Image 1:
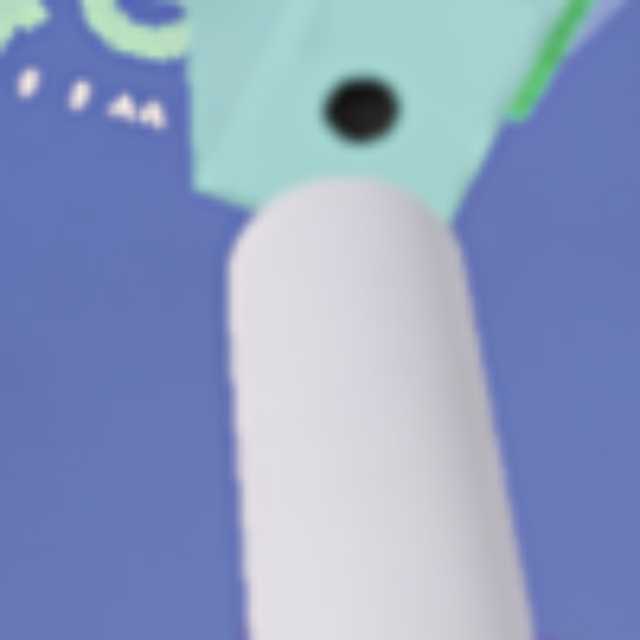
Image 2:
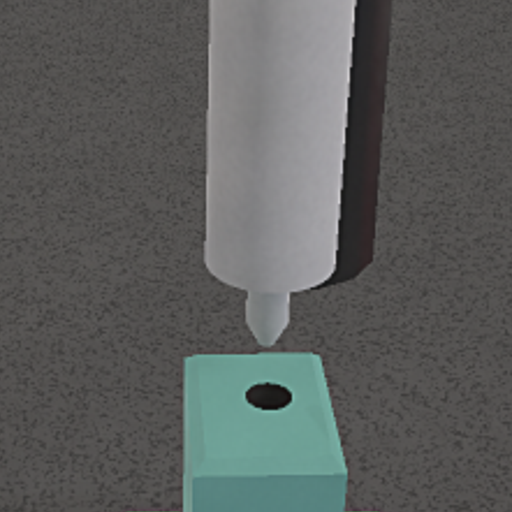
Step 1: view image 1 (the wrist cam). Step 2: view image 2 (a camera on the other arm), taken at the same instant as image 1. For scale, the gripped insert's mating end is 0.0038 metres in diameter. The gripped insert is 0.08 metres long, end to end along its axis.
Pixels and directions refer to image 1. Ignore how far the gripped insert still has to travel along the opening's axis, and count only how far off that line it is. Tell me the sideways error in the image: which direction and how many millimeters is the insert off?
Left, 2 mm
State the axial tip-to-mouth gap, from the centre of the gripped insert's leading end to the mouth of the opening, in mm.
4 mm
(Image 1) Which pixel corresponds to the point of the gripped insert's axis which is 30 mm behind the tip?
[375, 515]
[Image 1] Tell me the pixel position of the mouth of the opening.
[361, 109]
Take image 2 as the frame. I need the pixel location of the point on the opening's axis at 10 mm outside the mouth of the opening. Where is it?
[273, 303]
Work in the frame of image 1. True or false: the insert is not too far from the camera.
False
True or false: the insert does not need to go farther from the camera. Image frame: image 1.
True
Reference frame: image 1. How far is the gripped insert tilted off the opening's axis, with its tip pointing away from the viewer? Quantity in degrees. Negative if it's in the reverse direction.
0
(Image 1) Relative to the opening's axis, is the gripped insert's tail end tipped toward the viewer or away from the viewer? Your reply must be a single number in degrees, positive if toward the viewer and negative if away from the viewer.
0
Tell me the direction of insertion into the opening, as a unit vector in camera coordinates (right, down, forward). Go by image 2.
[0.00, 0.87, 0.50]
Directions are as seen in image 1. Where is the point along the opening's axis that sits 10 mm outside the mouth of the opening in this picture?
[374, 198]
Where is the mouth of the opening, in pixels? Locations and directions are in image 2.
[268, 396]
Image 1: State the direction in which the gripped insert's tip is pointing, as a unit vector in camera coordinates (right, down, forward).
[-0.04, -0.45, 0.89]
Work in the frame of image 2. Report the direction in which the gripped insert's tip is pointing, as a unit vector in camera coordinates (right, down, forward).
[0.00, 0.87, 0.50]
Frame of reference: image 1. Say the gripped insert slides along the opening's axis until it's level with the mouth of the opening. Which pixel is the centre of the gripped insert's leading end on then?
[331, 168]
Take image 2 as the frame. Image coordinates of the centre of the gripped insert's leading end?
[266, 341]
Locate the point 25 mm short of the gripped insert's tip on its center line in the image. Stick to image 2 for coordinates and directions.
[277, 90]
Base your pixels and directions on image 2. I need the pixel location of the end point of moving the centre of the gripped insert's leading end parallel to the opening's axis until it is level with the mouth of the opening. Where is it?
[264, 373]
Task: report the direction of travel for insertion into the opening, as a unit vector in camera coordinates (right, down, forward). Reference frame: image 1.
[-0.04, -0.45, 0.89]
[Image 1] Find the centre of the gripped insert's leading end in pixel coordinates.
[335, 199]
